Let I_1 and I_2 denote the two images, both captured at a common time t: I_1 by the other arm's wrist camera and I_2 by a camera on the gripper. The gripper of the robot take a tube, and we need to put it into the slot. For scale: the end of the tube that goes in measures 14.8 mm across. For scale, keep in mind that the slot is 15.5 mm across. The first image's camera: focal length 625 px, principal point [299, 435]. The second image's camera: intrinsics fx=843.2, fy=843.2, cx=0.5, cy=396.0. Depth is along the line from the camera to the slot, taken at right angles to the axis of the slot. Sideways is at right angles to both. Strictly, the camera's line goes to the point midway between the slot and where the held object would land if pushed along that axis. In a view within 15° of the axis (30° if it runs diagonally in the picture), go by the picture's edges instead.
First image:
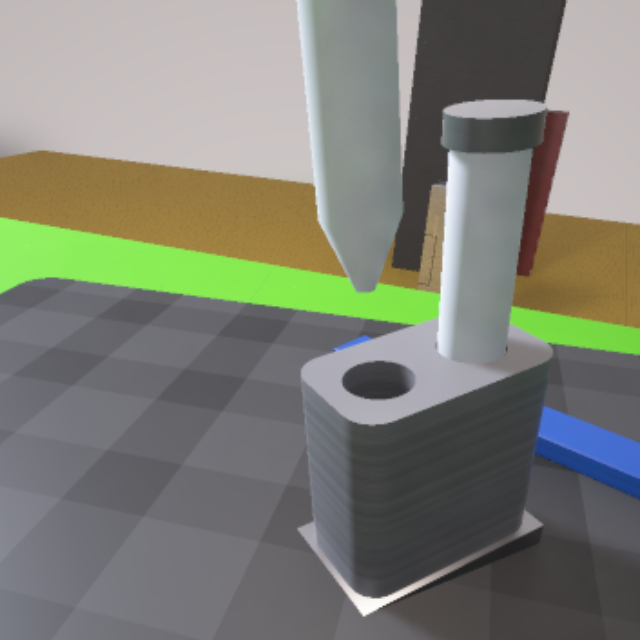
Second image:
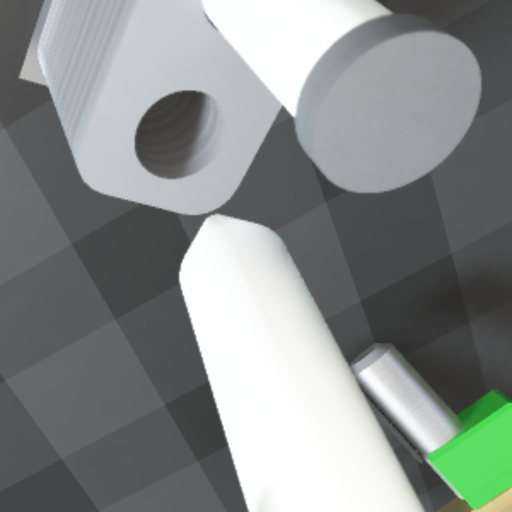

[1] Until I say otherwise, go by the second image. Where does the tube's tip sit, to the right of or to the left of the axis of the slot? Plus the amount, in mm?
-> 2.1 mm left
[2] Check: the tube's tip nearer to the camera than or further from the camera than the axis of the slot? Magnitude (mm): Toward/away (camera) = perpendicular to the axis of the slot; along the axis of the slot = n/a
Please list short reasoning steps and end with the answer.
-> The second image: tip at [215, 225], slot at [180, 136]
The first image: tip at [365, 289], slot at [378, 379]
Let g be the gap along the axis, d the offset away from the second image's camera, and s the offset to the right in the second image
s ≈ -2.1 mm
In the second image it looks 14.0 mm out along the axis: 0.5 g + 0.87 d + 0.01 s = 14.0
In the first image it looks 16.5 mm out along the axis: 0.85 g - 0.52 d - 0.04 s = 16.5
Solving: g = 21.6 mm, d = 3.7 mm
Answer: 3.7 mm further
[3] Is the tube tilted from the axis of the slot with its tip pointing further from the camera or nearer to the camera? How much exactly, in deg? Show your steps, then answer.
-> If it were straight, the tube would be seen about 36° from end-on
It's seen about 30° from end-on
Its back end leans 36 - 30 = 6° nearer to the camera, so its tip points further from the camera
Answer: 6 degrees further
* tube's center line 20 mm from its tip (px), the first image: [357, 174]
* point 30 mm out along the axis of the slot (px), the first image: [378, 237]
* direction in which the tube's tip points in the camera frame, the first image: [0.12, 0.86, 0.50]
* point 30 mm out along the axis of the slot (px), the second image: [235, 229]
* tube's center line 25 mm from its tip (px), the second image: [253, 317]
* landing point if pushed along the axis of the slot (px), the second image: [178, 160]
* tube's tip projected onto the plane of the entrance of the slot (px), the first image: [366, 388]
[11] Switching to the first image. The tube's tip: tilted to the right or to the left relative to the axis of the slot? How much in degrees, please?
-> 3 degrees right
